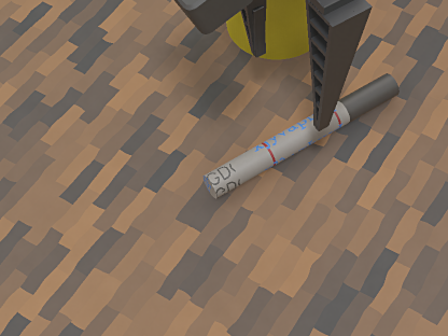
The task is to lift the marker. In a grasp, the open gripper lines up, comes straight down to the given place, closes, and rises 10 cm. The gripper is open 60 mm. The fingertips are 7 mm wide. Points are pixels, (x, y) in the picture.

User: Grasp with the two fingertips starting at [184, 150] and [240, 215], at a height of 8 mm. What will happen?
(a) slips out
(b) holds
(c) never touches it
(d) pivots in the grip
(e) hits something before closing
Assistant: b
